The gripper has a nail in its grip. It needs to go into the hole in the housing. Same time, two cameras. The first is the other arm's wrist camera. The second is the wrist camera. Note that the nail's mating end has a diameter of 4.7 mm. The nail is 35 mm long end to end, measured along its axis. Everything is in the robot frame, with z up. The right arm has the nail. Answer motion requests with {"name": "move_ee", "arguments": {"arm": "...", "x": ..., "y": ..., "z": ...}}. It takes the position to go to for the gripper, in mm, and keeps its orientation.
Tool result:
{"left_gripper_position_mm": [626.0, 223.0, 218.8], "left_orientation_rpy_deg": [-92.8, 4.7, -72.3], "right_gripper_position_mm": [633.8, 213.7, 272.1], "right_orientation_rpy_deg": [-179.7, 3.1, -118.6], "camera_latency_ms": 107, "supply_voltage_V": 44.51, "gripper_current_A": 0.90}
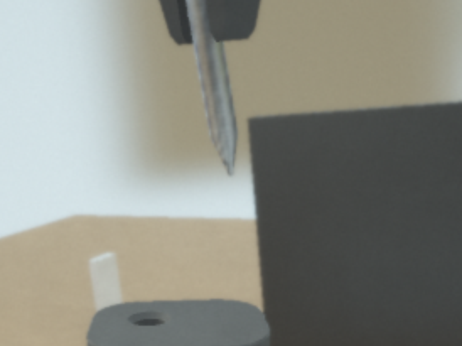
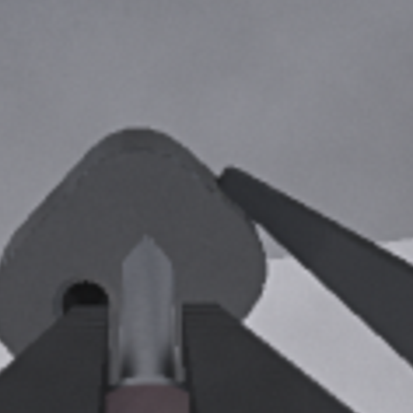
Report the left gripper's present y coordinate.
223.0 mm

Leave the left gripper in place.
{"name": "move_ee", "arguments": {"arm": "left", "x": 626.0, "y": 223.0, "z": 218.8}}
